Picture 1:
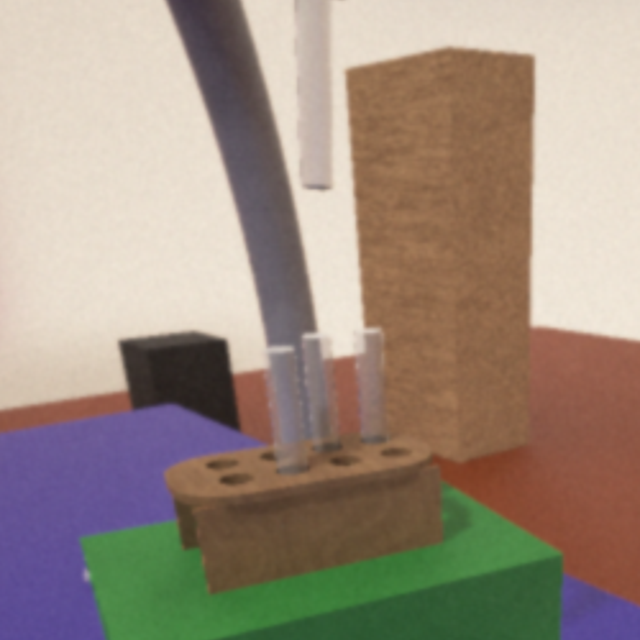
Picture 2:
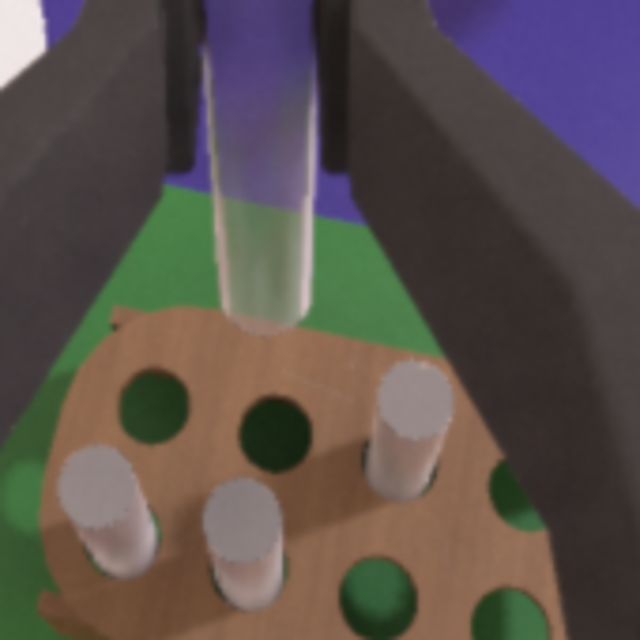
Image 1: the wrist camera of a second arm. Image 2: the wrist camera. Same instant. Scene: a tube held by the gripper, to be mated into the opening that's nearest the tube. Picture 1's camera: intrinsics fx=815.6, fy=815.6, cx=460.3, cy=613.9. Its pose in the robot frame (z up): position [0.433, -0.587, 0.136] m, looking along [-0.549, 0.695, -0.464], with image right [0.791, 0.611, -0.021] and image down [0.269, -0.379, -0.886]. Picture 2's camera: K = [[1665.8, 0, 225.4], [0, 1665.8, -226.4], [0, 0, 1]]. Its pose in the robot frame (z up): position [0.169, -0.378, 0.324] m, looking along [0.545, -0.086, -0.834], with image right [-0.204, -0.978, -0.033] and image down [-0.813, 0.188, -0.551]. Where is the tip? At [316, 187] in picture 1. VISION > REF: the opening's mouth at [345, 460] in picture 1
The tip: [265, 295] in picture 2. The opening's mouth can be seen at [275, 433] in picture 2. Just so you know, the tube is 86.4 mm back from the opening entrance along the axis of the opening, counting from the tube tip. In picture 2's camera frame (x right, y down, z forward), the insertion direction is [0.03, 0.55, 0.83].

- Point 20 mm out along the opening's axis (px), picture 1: [340, 404]
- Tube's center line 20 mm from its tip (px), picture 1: [315, 112]
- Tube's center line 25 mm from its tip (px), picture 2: [262, 186]
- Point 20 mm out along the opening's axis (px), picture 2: [274, 403]
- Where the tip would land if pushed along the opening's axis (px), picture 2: [272, 457]
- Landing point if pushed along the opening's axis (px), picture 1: [341, 458]
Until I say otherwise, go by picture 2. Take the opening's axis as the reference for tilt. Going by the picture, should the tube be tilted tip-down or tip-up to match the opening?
tip-up
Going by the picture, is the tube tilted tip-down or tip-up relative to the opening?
tip-down
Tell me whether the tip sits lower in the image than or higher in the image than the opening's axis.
Lower
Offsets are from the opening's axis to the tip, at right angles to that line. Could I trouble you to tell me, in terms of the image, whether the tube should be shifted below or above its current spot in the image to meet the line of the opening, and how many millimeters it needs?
Above, 3.5 mm
